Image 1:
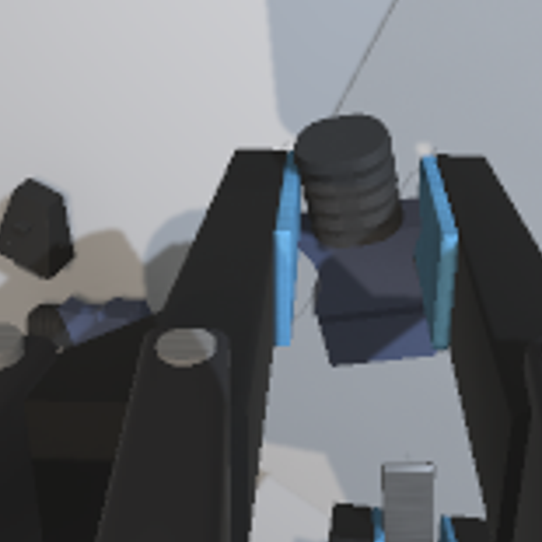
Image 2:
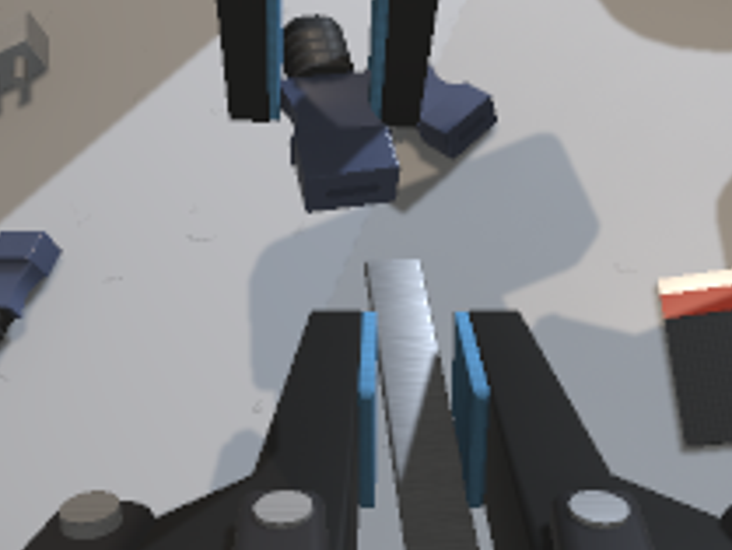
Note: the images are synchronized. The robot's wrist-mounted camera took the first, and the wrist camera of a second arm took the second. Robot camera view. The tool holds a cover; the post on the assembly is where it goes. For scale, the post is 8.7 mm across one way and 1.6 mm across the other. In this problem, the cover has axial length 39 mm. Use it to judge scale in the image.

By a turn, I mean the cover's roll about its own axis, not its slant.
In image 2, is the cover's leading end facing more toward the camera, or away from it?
toward
